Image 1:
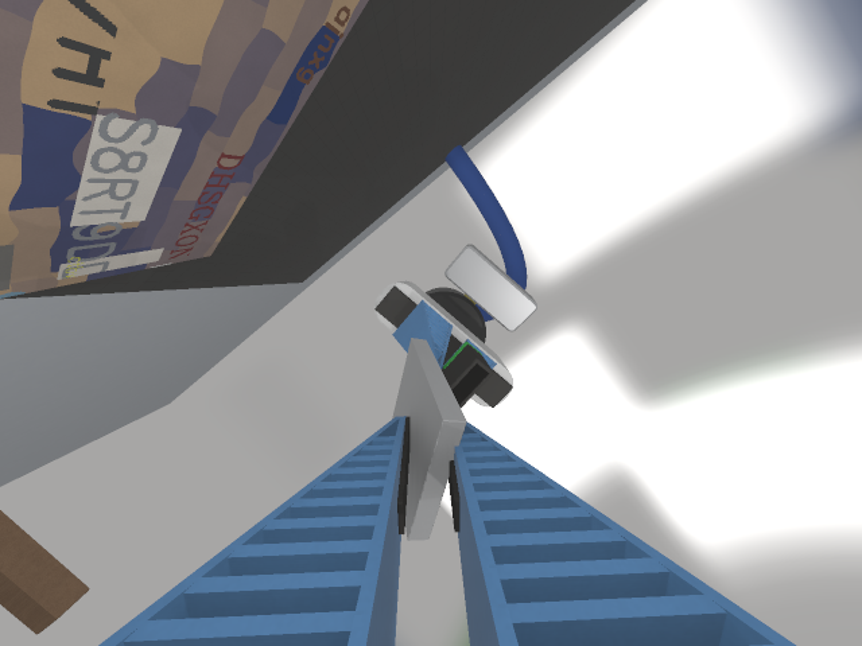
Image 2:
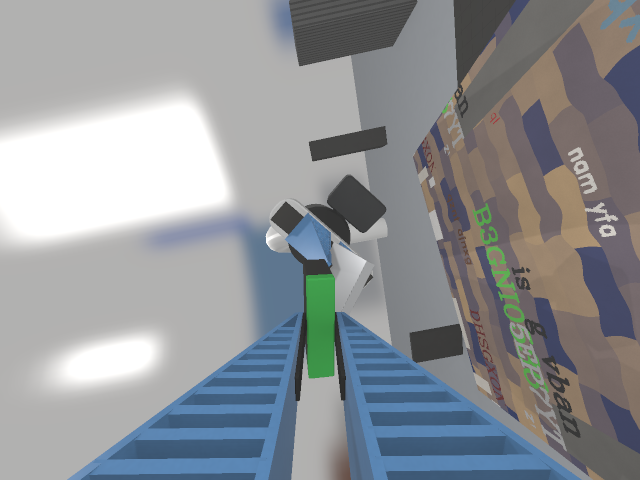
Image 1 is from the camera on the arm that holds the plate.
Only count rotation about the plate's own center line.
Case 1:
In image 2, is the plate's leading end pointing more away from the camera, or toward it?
toward
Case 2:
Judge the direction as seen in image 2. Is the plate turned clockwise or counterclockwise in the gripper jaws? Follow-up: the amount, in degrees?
14.7° counterclockwise
